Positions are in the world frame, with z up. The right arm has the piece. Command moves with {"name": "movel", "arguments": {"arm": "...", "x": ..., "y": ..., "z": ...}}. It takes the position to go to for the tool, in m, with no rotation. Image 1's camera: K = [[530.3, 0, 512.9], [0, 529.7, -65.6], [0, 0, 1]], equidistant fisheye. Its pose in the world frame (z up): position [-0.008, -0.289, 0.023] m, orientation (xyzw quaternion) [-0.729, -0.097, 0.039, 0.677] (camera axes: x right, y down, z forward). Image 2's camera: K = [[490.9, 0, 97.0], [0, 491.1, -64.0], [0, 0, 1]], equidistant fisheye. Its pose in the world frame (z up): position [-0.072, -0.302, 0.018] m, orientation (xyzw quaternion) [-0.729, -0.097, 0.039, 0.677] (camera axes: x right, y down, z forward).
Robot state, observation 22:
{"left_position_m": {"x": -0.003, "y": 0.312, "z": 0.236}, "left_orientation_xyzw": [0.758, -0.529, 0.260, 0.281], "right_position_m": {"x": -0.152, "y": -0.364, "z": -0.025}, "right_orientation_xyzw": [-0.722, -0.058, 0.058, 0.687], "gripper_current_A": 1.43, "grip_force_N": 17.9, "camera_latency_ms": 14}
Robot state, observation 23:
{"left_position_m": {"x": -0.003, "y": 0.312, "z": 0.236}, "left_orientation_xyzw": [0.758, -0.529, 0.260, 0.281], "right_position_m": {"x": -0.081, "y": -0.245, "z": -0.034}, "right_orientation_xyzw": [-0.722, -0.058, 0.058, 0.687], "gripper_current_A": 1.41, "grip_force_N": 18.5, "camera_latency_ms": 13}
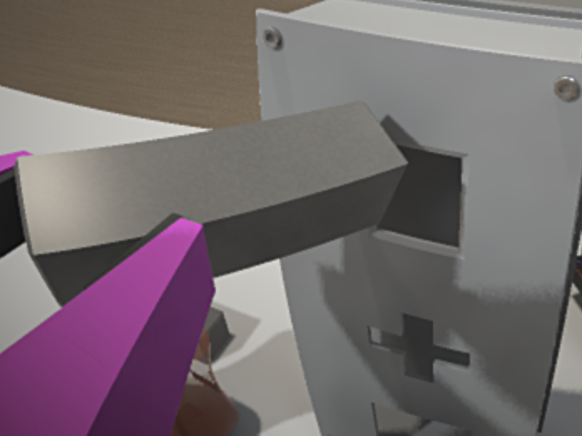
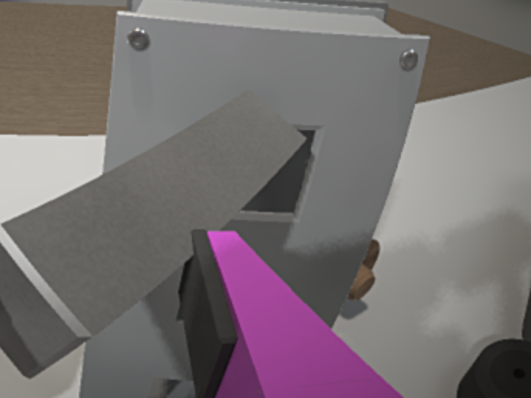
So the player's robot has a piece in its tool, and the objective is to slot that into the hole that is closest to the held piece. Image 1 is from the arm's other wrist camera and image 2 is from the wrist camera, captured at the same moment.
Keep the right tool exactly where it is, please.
{"name": "movel", "arguments": {"arm": "right", "x": -0.081, "y": -0.245, "z": -0.034}}

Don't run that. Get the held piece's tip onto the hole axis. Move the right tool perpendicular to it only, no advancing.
{"name": "movel", "arguments": {"arm": "right", "x": -0.074, "y": -0.245, "z": -0.046}}

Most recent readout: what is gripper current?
1.41 A
